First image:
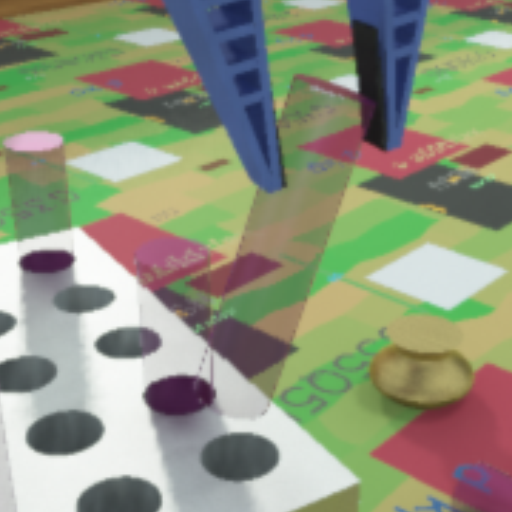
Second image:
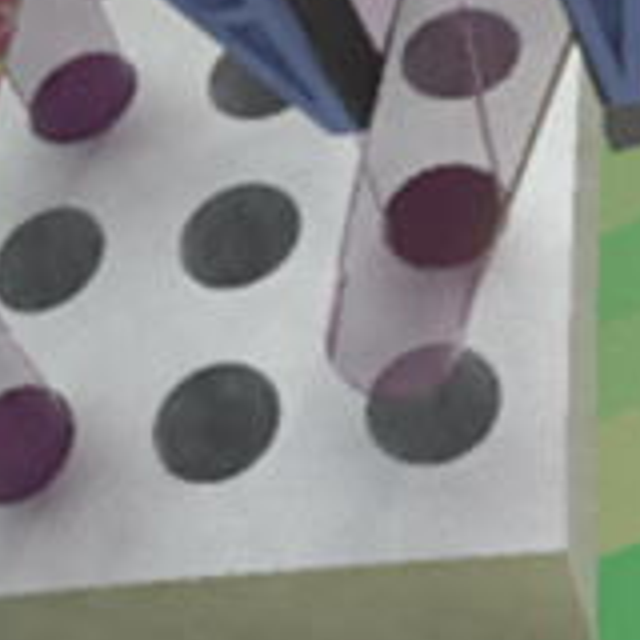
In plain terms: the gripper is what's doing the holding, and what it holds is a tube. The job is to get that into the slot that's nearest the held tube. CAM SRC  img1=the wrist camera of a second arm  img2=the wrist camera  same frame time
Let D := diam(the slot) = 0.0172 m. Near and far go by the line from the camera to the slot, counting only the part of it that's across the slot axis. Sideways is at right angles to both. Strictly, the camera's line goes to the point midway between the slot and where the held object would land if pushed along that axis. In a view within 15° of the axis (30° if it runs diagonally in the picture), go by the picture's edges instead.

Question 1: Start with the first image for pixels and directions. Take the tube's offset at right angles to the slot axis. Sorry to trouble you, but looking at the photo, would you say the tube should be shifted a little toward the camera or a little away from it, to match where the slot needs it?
away
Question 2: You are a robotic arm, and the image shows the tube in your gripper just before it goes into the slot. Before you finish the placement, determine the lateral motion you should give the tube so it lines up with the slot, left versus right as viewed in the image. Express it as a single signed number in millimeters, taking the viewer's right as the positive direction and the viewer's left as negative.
+2.0 mm
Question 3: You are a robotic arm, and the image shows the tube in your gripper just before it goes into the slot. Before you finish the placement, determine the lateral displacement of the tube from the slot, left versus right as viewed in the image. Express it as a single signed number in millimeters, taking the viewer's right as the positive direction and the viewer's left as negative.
-2.0 mm
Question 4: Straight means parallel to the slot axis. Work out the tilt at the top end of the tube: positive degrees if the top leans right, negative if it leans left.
+18°
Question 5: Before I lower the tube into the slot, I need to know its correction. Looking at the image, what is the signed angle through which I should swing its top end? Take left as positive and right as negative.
18°
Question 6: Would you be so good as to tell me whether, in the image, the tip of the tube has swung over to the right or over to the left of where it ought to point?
It has swung 18° over to the left.
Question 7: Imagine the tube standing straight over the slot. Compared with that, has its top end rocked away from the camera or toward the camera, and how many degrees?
Away from the camera, 7 degrees.
